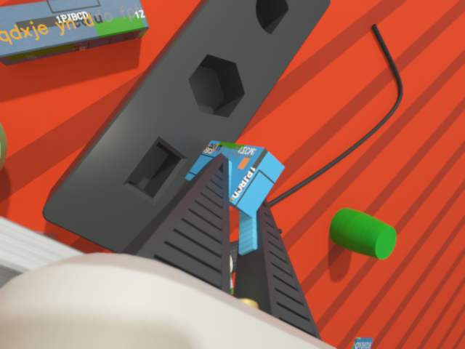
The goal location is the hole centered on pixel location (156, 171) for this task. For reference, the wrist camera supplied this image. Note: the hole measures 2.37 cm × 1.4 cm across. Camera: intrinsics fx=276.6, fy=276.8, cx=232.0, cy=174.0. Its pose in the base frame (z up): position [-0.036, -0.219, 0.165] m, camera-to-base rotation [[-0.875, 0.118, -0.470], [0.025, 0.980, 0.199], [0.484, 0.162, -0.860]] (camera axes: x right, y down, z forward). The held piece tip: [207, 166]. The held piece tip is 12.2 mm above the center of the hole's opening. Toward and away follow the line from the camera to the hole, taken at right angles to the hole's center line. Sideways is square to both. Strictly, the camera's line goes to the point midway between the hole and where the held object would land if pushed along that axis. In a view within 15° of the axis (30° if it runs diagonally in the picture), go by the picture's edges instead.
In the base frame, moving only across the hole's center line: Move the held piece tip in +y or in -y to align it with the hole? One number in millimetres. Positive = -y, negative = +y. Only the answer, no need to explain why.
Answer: -2
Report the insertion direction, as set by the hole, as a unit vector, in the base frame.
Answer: [0.00, 0.00, -1.00]
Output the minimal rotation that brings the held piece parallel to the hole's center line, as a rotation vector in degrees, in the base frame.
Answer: [0, 0, 0]
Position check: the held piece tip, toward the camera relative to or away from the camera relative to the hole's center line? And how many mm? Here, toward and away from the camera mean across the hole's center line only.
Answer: Away, 17 mm
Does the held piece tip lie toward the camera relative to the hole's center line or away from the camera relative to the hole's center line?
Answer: Away
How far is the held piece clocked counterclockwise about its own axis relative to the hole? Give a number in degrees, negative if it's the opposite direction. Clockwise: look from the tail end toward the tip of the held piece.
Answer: 0
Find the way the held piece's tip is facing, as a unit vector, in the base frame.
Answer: [0.00, 0.00, -1.00]
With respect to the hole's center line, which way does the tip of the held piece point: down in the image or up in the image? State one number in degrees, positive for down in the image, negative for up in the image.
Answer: 0
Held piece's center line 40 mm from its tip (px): [254, 181]
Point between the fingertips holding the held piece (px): [236, 174]
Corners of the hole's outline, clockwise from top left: [159, 142], [182, 159], [153, 199], [128, 184]
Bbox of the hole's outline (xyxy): [128, 142, 182, 199]
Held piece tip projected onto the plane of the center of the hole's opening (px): [197, 162]
